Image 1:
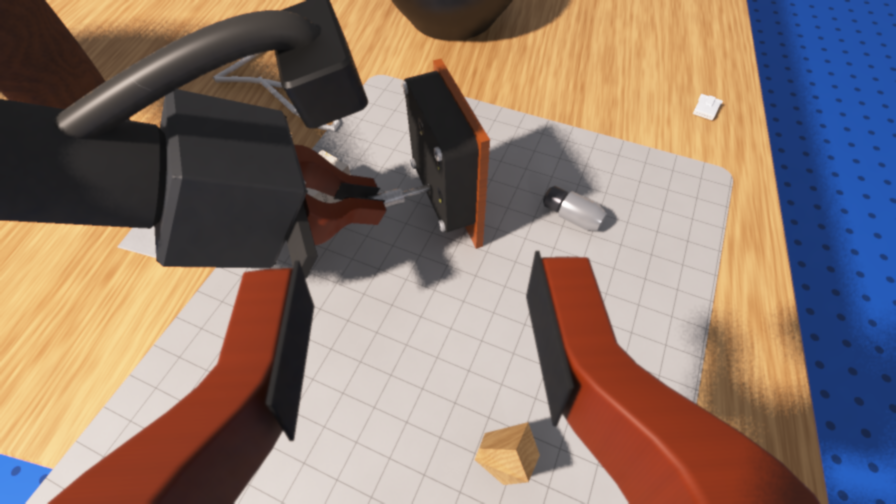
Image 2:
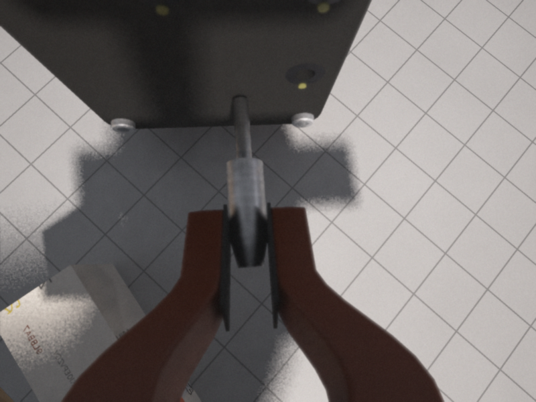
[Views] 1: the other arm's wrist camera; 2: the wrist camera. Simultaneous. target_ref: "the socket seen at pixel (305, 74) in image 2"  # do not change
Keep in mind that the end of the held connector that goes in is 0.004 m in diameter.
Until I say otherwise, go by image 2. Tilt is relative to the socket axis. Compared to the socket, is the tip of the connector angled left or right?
Left.
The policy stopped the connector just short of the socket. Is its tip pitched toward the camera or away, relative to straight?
Its tip is pitched away from the camera.
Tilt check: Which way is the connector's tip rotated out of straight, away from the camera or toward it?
The tip is rotated 2° away from the camera.
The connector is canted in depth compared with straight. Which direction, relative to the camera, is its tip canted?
Away from the camera
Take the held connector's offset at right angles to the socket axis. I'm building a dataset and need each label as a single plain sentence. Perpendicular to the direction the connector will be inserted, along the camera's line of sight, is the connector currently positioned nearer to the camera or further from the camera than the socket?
It is positioned further from the camera.
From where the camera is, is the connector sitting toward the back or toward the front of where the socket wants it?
back
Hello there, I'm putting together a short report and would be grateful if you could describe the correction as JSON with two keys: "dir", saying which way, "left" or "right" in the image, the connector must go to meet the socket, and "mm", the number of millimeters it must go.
{"dir": "right", "mm": 16.5}
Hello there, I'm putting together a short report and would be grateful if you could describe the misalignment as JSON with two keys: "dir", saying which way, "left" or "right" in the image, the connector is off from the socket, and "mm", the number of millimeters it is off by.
{"dir": "left", "mm": 16.5}
